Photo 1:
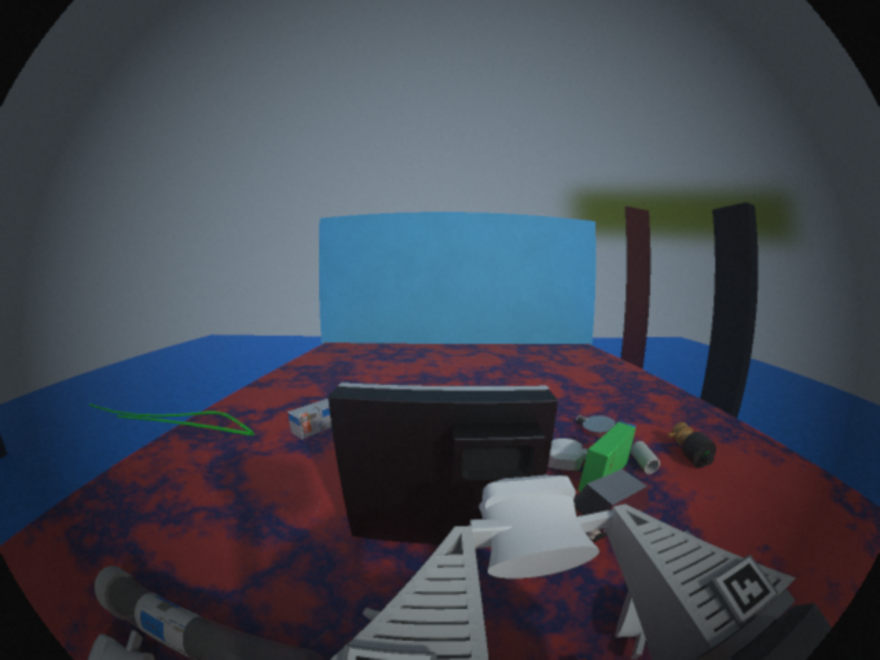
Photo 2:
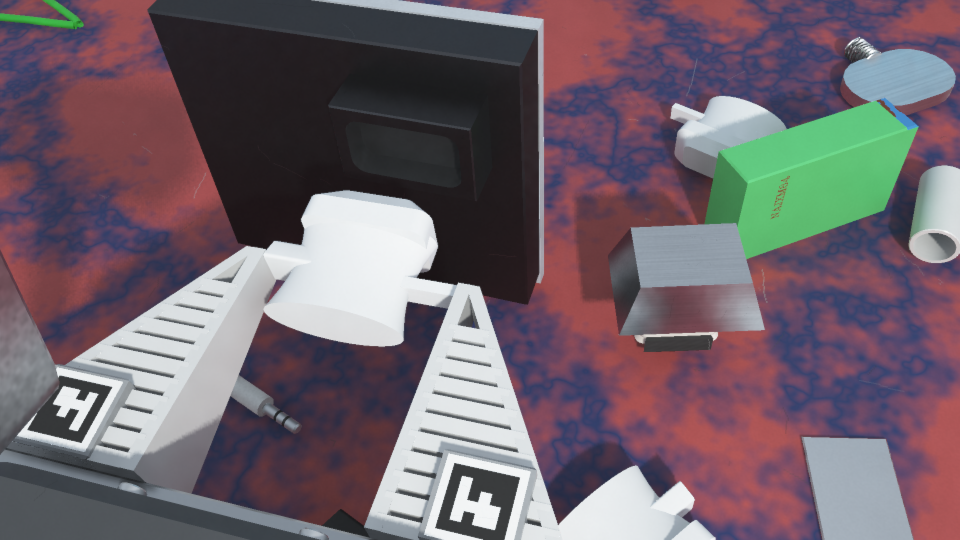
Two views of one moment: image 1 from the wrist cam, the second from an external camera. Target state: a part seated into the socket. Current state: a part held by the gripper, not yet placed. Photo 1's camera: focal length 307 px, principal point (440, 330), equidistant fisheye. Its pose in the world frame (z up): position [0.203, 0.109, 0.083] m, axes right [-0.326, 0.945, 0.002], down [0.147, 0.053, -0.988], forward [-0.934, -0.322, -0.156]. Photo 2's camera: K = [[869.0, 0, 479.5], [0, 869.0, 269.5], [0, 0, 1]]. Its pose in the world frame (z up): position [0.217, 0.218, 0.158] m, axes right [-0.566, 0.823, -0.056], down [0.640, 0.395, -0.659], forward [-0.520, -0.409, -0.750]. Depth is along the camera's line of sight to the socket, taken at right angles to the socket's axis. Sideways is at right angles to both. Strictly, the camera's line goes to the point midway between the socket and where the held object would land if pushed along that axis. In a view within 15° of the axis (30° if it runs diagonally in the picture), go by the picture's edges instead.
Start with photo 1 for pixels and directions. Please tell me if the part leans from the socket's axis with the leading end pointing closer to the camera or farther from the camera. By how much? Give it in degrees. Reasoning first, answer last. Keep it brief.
If it were straight, the part would be seen about 41° from end-on
It's seen about 47° from end-on
Its rear end leans 47 - 41 = 6° farther from the camera, so its leading end points closer to the camera
=> 6° closer
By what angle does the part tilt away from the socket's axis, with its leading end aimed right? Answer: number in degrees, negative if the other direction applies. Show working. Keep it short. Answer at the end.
Leading end at (523, 487)
30 mm back along its center line: (544, 556)
If it were straight, that would be at (542, 549)
The difference has a component of 0.6 px right
At about 3.64 px/mm, that's 0.6 / 3.64 = 0.2 mm
Its rear end leans asin(0.2 / 30) = 0° that way
=> 0
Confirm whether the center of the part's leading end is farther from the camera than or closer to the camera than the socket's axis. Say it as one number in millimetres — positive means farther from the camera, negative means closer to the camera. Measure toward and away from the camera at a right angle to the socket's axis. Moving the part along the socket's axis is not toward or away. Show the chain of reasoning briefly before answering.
Photo 1: leading end at (523, 487), socket at (498, 463)
Photo 2: leading end at (381, 208), socket at (403, 155)
Let g be the gap along the axis, d the offset away from photo 1's camera, and s the offset to the right in photo 1
s ≈ 6.7 mm
In photo 1 it looks 10.8 mm out along the axis: 0.57 g + 0.82 d - 0.04 s = 10.8
In photo 2 it looks 1.5 mm across the axis (right is positive): 0.72 d + 0.7 s = 1.5
Solving: g = 25.8 mm, d = -4.4 mm
=> -4.4
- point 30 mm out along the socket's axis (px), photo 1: (508, 509)
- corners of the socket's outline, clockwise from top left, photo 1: (462, 446), (536, 444), (531, 477), (461, 479)
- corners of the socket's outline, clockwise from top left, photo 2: (342, 119), (457, 138), (462, 190), (354, 170)
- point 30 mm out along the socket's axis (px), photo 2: (358, 235)
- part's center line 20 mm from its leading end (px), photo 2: (352, 276)
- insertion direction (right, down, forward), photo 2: [0.31, -0.73, 0.61]
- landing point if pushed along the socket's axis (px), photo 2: (418, 140)
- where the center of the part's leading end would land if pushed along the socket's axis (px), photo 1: (511, 450)
